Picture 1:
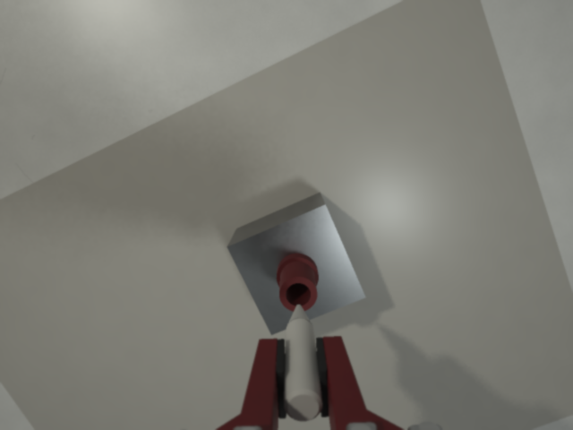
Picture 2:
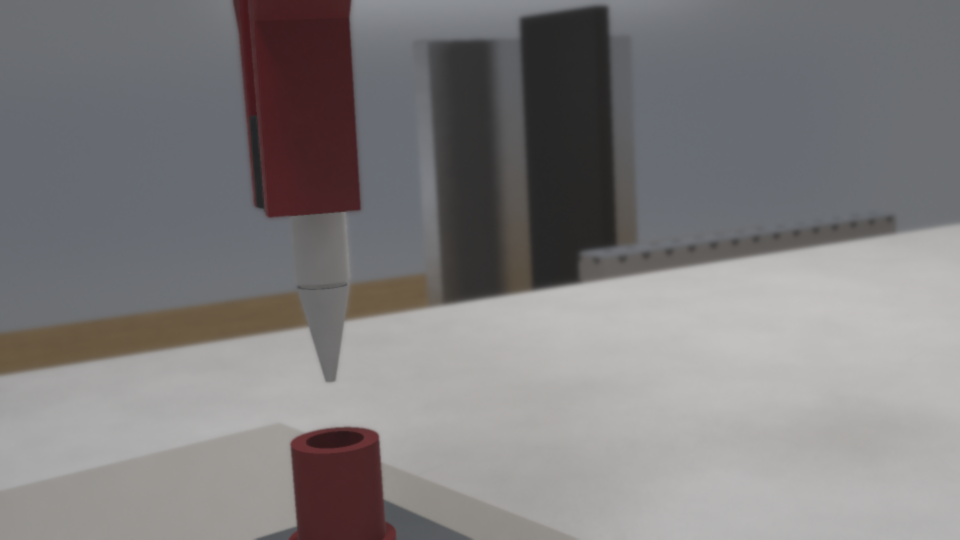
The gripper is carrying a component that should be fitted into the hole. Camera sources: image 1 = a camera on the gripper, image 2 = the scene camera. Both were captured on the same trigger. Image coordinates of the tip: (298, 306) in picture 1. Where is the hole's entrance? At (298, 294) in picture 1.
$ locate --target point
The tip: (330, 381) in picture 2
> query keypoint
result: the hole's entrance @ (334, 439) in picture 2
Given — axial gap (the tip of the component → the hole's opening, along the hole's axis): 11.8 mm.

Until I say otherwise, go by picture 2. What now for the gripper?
It's lined up and straight, so push it straight in.
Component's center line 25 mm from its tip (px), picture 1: (300, 338)
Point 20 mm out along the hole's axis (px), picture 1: (299, 315)
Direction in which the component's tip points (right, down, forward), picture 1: [0.01, -0.23, 0.97]
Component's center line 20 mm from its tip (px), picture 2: (323, 280)
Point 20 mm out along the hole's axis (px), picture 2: (327, 340)
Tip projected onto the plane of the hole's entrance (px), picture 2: (334, 439)
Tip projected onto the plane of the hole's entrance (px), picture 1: (298, 294)
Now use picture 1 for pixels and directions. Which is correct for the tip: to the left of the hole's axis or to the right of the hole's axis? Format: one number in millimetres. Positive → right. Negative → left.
0.0
